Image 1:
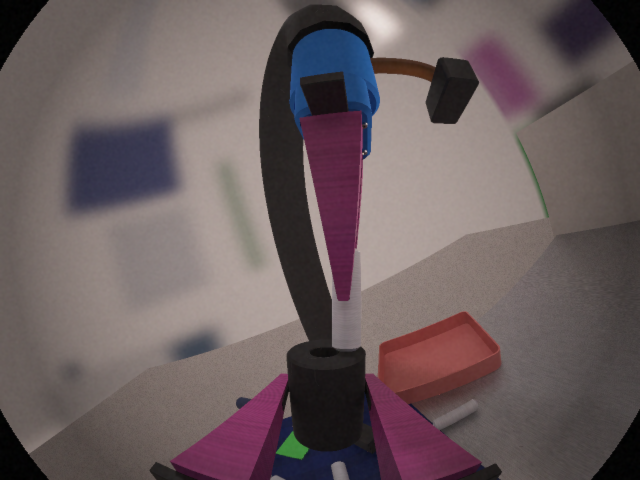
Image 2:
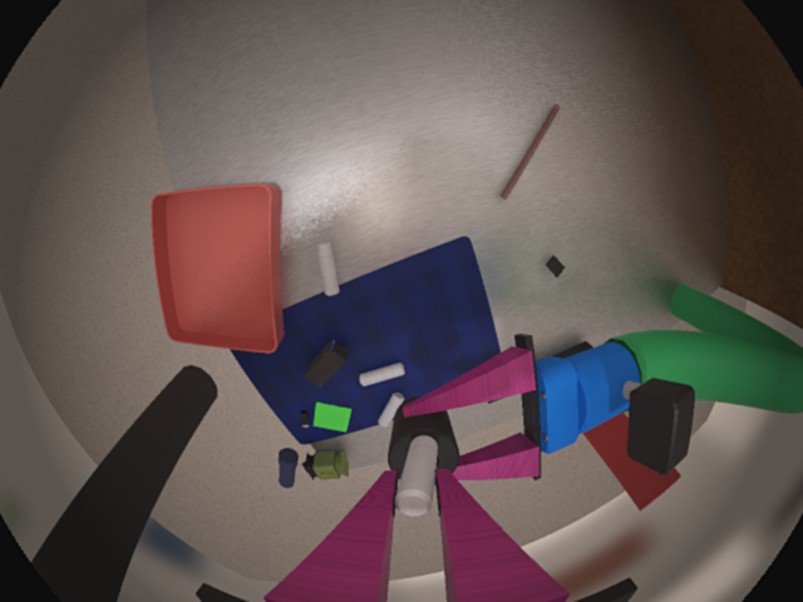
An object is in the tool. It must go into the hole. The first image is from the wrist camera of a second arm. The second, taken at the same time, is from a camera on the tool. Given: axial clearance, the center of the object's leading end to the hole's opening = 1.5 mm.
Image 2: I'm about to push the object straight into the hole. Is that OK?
Not yet. Tilt the object's rear end 7° to the right, pivoting on its leading end. Move the object 12.5 mm away from the viewer. Then slide it straight in.
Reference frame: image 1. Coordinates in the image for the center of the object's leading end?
[346, 348]
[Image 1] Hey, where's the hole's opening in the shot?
[324, 351]
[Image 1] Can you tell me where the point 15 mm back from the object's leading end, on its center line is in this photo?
[346, 323]
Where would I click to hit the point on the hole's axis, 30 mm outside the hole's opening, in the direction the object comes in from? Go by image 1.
[322, 301]
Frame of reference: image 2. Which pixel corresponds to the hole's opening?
[425, 461]
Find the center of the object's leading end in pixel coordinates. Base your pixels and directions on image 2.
[424, 445]
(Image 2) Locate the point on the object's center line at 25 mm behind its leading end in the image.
[420, 467]
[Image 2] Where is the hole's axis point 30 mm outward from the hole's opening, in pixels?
[427, 489]
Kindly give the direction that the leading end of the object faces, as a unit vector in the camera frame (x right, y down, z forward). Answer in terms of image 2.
[0.16, 0.01, 0.99]
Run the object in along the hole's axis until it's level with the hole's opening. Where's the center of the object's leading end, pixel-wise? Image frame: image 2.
[424, 444]
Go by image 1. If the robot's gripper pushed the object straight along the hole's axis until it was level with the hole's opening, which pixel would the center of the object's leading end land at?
[346, 351]
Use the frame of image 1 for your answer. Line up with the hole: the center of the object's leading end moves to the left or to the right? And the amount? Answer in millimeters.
Left, 12.5 mm
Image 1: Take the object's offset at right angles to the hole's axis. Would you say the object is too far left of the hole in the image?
No
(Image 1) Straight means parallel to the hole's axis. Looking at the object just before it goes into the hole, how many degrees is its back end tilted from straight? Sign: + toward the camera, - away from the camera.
-6°
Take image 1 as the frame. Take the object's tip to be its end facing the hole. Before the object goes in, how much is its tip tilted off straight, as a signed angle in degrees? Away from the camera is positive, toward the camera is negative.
-6°
